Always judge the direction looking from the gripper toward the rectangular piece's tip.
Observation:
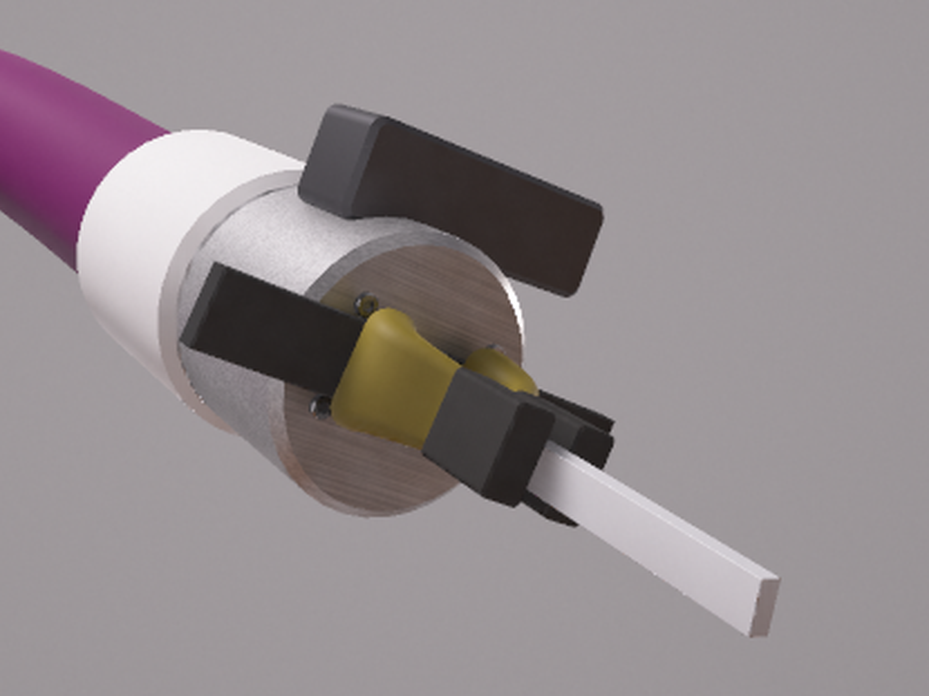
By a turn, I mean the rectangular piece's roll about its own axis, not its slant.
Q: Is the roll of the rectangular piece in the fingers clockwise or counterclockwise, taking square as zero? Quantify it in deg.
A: clockwise, 15 deg
